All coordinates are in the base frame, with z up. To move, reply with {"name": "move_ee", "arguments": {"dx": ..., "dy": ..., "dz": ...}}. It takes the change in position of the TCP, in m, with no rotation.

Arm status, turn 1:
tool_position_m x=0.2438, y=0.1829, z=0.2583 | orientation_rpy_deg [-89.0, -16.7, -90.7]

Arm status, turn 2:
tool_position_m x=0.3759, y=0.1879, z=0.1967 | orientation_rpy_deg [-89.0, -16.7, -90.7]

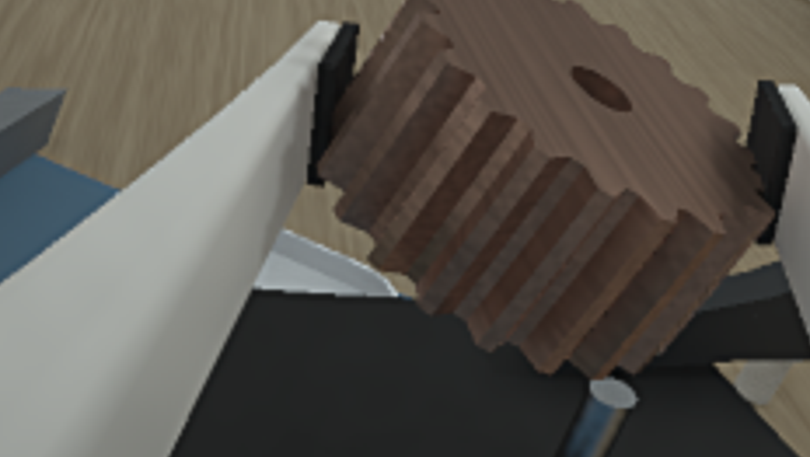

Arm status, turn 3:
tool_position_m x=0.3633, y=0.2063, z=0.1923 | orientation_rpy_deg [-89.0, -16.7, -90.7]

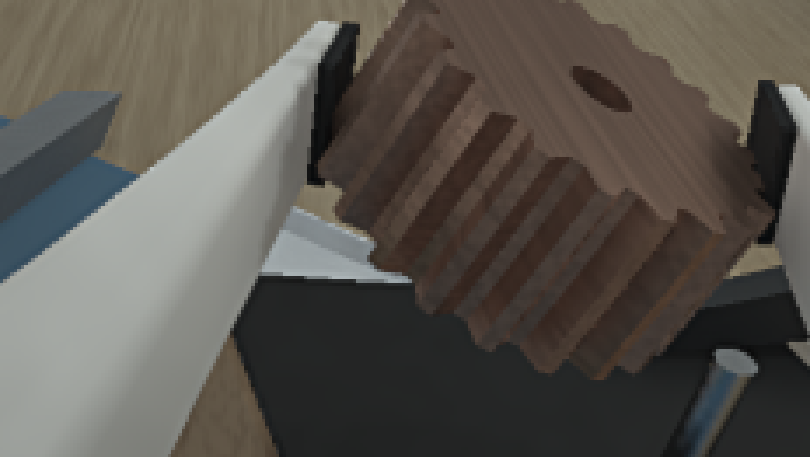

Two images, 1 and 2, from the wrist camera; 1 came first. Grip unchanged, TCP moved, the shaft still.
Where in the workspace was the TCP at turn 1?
x=0.2438, y=0.1829, z=0.2583
